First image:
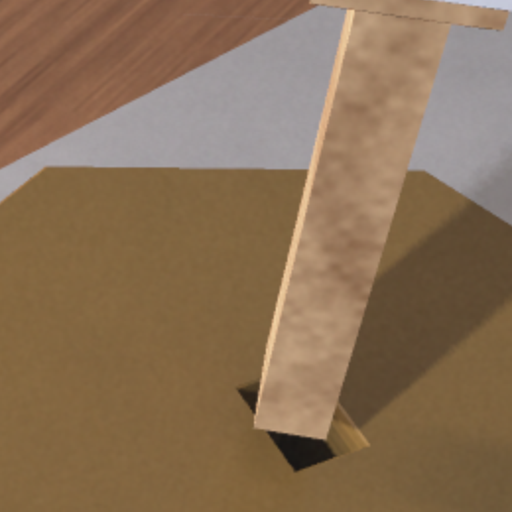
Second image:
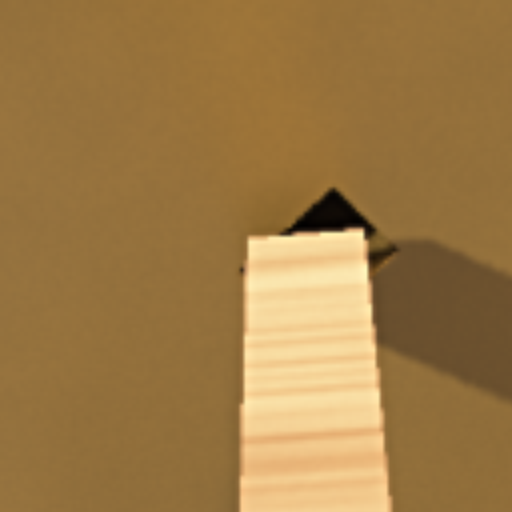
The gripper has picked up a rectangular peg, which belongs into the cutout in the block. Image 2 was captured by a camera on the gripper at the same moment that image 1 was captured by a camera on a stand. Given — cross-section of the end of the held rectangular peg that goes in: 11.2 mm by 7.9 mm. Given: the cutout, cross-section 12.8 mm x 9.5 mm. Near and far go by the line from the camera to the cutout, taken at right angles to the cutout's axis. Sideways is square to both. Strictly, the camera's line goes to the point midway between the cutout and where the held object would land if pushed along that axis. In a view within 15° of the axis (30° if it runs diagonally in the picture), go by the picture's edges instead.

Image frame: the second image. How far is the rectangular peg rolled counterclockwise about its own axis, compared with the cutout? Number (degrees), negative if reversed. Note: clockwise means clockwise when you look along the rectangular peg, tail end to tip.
-38
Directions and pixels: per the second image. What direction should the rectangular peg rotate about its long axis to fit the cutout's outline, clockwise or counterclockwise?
counterclockwise
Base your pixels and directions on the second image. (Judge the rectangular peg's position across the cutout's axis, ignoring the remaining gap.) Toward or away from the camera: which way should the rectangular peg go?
Away from the camera
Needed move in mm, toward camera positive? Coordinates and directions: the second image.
-1.9 mm
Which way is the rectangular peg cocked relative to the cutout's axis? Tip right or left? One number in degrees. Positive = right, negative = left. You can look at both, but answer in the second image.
+4
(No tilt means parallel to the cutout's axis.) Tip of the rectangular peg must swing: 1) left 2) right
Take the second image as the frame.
1
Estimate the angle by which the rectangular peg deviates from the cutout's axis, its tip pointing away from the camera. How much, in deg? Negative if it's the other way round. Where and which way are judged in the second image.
+4
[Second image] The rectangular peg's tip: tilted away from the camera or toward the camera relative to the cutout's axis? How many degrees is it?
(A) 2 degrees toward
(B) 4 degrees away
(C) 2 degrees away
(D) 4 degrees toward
B
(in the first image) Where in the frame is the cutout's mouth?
[302, 416]
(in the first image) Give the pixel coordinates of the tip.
[295, 395]
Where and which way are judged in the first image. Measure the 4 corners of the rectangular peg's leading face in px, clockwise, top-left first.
[269, 353], [332, 363], [321, 438], [257, 427]
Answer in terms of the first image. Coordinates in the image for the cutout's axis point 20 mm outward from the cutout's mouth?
[348, 294]
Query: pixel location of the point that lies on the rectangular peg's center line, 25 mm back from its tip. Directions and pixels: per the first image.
[335, 245]
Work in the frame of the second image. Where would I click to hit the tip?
[309, 270]
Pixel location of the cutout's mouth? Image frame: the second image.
[318, 262]
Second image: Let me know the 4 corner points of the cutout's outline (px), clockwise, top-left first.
[239, 272], [334, 189], [397, 252], [303, 331]
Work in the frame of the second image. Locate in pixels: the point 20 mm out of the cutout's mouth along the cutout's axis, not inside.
[340, 369]
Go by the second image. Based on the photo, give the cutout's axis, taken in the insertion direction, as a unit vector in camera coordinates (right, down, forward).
[-0.11, -0.66, 0.74]
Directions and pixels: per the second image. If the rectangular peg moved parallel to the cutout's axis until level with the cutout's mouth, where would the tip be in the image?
[304, 247]
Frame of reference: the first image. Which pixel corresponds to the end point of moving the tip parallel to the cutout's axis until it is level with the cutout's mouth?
[285, 421]
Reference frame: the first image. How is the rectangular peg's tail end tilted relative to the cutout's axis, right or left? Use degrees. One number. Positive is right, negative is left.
-3
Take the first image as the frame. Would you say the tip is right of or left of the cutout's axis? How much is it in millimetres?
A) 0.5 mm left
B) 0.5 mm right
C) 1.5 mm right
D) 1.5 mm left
D
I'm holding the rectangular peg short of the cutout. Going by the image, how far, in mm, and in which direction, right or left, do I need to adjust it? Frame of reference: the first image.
1.5 mm, right
